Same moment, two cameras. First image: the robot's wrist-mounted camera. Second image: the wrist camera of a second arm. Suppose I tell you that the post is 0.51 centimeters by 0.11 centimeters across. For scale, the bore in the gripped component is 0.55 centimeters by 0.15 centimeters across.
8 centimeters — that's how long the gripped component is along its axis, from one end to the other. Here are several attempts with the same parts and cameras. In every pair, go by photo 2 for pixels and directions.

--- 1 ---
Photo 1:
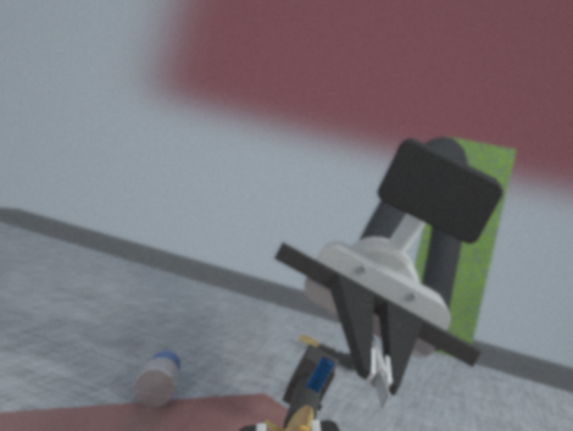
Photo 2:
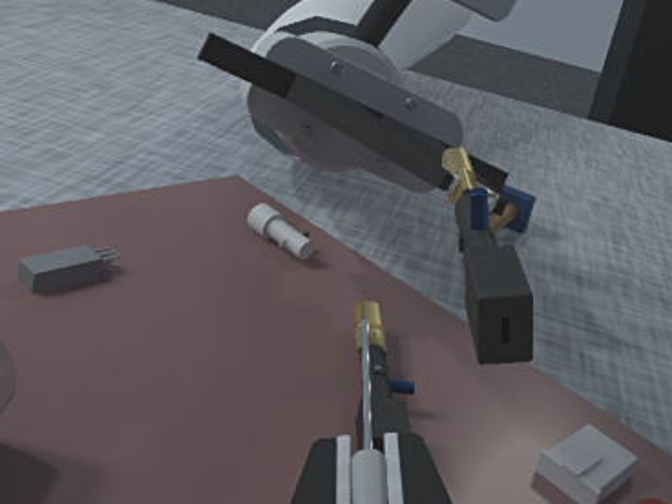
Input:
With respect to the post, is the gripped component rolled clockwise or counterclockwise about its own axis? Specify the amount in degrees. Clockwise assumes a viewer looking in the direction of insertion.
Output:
Clockwise, 1°

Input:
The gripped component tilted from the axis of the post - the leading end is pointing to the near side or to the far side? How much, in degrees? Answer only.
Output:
Near side, 2°
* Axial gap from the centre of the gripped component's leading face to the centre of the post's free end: 1.5 mm

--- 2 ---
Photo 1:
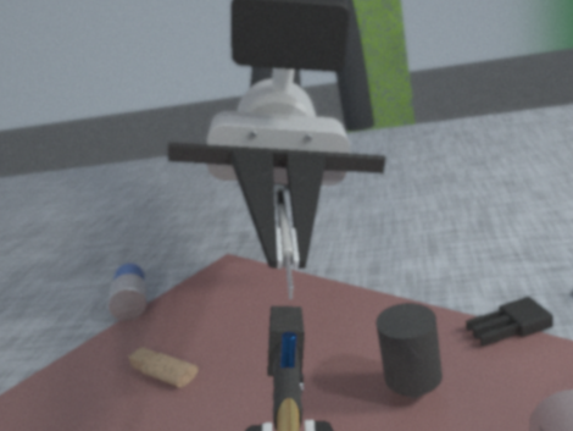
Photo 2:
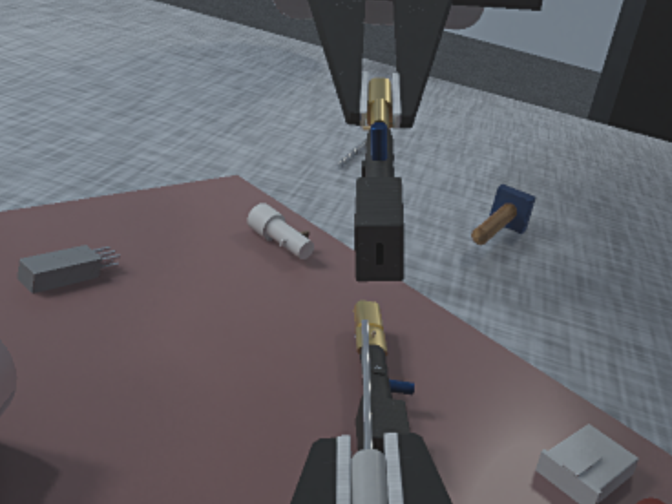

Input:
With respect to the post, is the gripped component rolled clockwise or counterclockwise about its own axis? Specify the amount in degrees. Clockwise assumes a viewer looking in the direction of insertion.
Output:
0°

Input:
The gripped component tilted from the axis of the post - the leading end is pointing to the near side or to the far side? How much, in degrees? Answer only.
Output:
Far side, 5°

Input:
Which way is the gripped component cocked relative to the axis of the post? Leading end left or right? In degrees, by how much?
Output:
Left, 2°
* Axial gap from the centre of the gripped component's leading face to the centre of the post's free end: 25.1 mm

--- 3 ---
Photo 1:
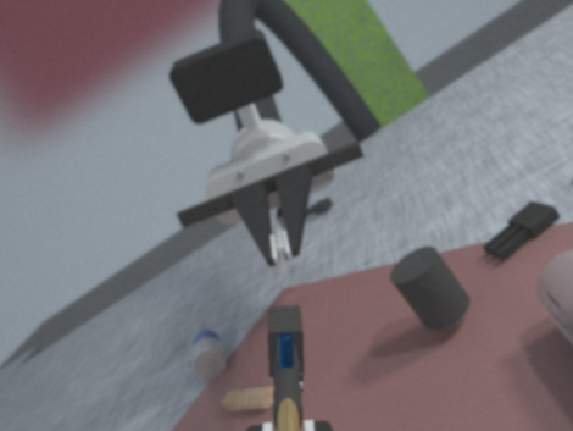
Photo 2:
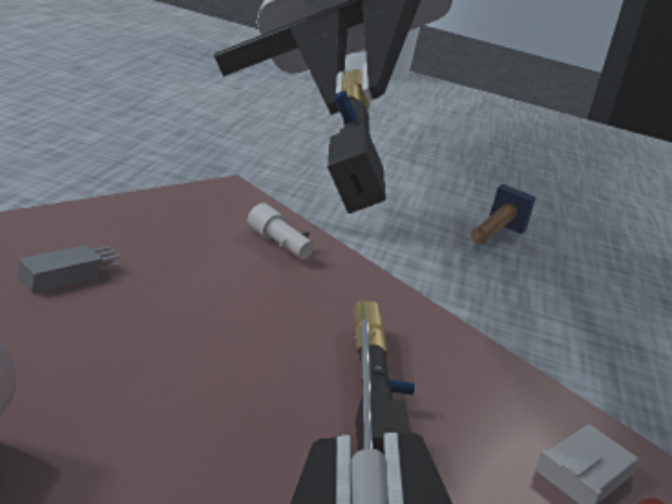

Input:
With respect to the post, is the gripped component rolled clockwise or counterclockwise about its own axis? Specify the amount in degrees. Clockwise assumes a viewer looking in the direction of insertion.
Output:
Clockwise, 20°

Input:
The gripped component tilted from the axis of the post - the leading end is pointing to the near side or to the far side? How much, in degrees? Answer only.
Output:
Near side, 1°

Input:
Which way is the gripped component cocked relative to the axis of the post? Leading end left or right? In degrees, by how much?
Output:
0°
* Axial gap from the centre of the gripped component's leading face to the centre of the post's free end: 57.5 mm

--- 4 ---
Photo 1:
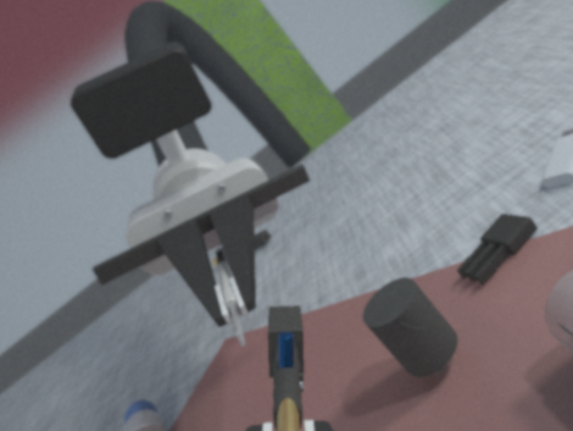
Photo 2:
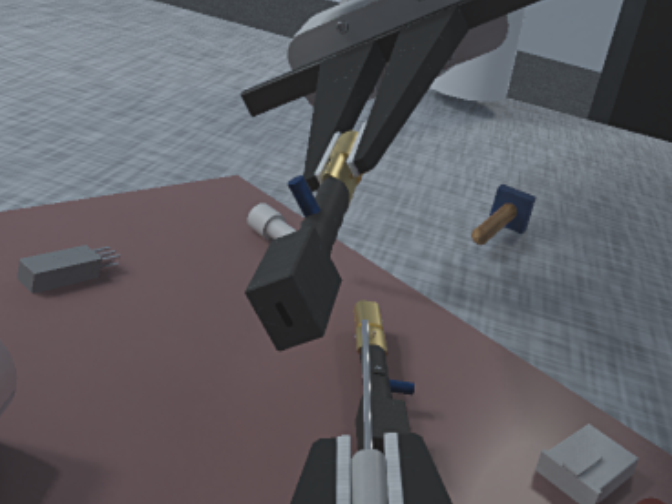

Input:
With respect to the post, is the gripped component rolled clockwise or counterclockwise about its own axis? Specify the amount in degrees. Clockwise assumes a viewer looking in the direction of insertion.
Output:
Clockwise, 24°

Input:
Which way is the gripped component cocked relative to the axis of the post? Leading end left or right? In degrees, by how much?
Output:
Left, 10°
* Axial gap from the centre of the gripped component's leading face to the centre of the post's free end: 7.0 mm

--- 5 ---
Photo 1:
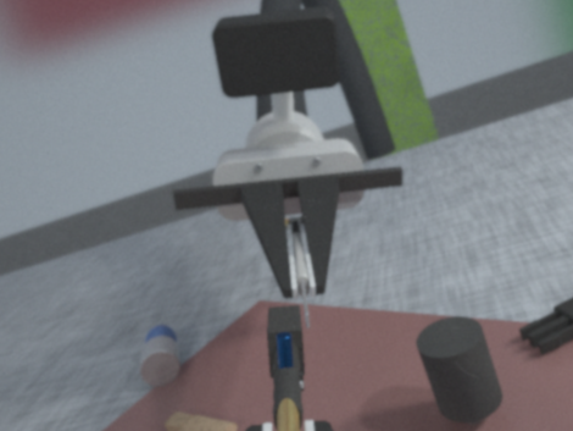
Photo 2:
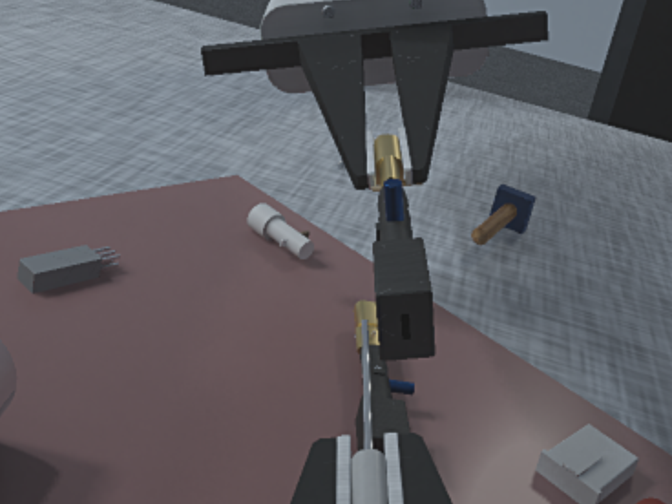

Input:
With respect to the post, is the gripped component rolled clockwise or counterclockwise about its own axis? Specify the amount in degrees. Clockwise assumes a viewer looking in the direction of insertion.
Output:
Clockwise, 2°

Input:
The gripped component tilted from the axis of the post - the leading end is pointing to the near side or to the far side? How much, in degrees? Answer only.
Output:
0°

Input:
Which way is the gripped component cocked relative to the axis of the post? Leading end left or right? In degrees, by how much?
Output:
0°
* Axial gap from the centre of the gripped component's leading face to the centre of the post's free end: 1.0 mm
